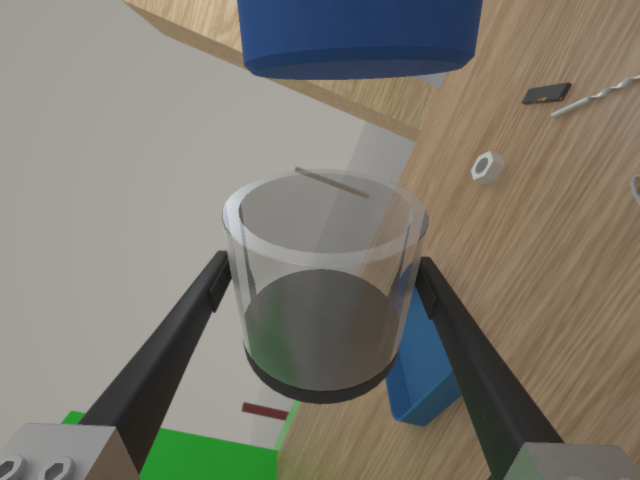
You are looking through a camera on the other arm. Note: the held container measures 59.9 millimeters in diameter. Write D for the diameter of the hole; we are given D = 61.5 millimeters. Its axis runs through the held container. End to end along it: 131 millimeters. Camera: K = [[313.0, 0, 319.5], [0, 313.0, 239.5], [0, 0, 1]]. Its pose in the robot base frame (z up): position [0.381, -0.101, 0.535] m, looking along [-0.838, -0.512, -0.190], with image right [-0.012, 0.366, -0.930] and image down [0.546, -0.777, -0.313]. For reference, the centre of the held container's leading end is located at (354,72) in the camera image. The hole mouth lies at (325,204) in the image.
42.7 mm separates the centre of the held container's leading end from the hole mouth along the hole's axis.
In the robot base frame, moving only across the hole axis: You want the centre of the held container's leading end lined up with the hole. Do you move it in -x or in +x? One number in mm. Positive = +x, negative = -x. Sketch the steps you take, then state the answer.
Move right ≈ -7.2 mm, along [0.05, 0.35, -0.94]
Move away from the camera ≈ 3.7 mm, along [-1.00, 0.02, -0.05]
x: -7.2 × 0.05 + 3.7 × -1.0 = -4.1 mm
Answer: -4.1
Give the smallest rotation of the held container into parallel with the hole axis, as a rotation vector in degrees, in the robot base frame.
[-2, 3, -9]
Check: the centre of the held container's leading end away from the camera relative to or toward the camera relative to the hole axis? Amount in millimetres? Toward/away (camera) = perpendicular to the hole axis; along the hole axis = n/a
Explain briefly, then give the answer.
Leading end at (354,72), hole at (325,204)
Gap along the axis ≈ 42.7 mm
Pushed straight in, it lands at (345,209)
Its miss has a component of 4.7 px toward the camera
Scale that way ≈ 1.28 px/mm
Offset = 4.7 / 1.28 = 3.7 mm
Answer: toward, 3.7 mm
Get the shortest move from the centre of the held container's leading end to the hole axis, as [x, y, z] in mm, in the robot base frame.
[-4.0, -2.4, 6.5]
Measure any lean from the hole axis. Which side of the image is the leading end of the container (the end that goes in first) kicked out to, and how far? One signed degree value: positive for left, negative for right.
-3°
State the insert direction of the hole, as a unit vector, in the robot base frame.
[0.00, -0.94, -0.35]
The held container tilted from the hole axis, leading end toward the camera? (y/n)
yes
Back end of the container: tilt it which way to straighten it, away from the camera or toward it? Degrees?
Toward the camera, 9°
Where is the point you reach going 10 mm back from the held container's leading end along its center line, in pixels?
(355,30)
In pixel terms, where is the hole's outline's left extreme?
(241,200)
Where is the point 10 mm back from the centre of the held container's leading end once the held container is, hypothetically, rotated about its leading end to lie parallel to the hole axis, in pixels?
(357,29)
